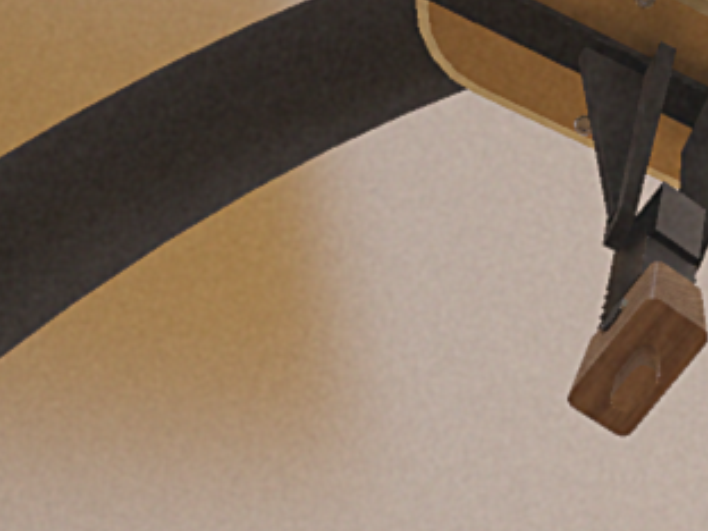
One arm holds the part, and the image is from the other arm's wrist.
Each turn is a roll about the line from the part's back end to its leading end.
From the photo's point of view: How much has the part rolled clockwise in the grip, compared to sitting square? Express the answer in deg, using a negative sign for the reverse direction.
11

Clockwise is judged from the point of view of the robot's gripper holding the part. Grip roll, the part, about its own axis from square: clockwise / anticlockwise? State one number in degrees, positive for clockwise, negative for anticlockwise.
-11
